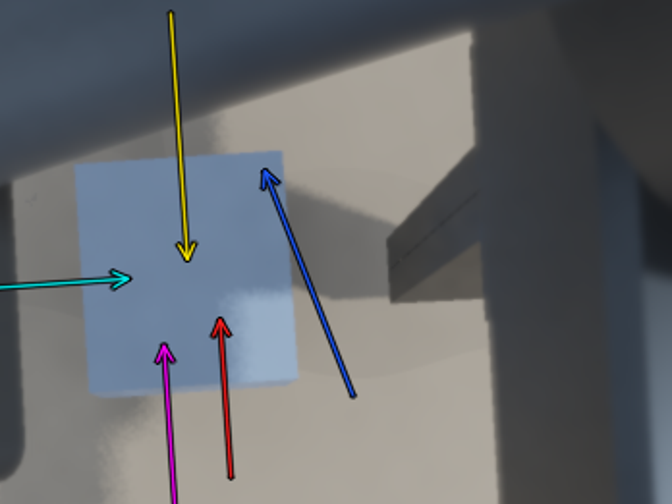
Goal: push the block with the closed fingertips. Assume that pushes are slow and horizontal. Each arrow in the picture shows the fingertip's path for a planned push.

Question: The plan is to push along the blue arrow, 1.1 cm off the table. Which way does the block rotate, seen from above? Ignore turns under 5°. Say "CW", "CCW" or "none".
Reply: CCW
